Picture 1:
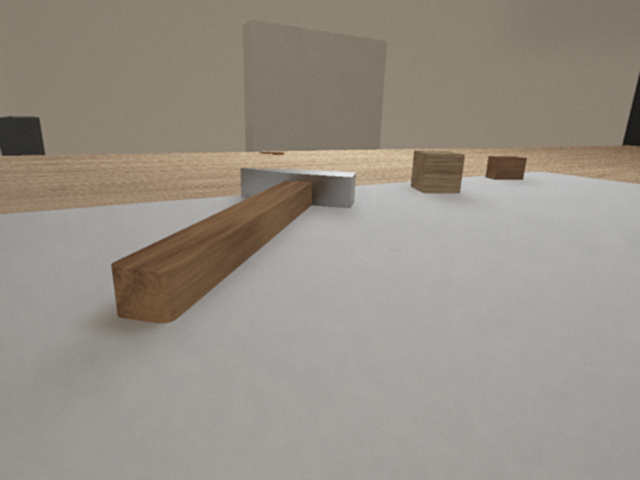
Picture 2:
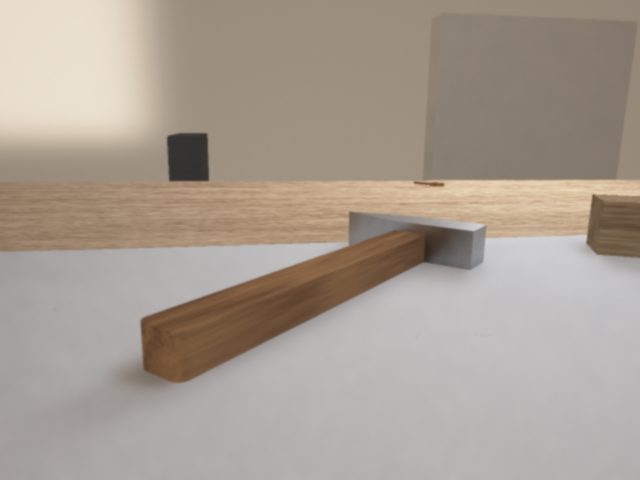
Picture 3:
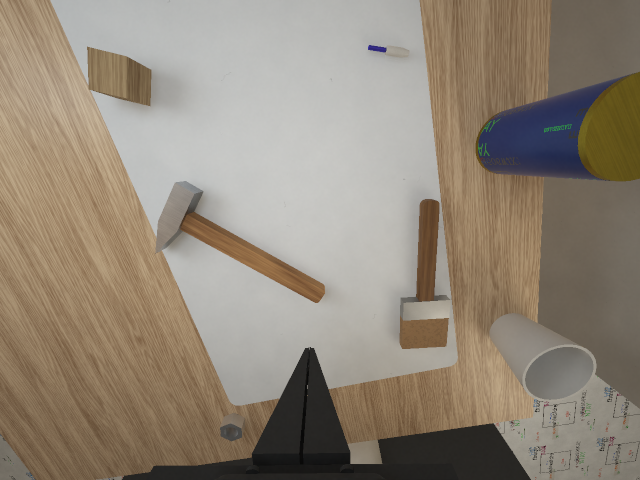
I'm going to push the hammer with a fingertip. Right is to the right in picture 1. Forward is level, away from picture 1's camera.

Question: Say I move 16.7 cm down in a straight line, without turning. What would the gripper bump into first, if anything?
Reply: The table
